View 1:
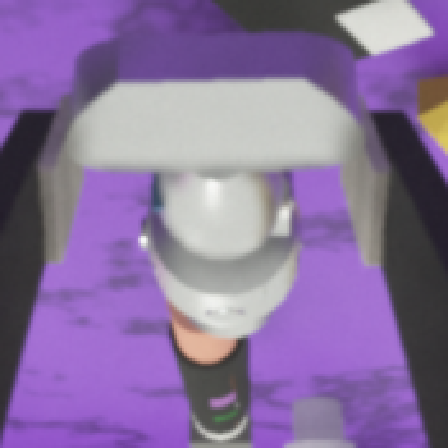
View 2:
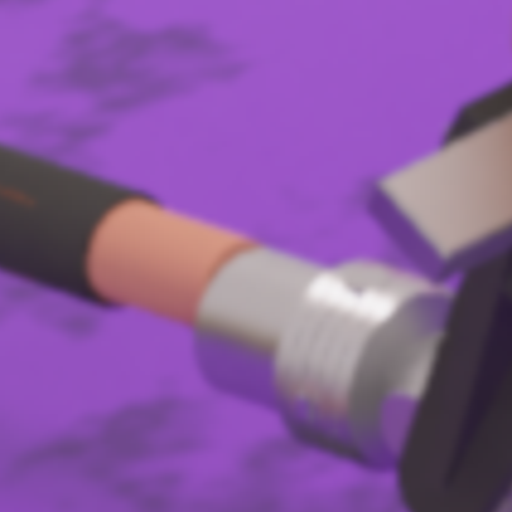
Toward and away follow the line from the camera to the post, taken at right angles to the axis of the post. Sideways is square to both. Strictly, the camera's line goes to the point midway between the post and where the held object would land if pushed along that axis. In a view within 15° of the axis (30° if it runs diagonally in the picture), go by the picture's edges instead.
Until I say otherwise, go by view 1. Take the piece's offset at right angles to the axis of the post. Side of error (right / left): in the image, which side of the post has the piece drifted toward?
Right
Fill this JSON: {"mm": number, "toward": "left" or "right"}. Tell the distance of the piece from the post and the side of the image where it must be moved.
{"mm": 5.6, "toward": "left"}
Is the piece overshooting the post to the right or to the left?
right
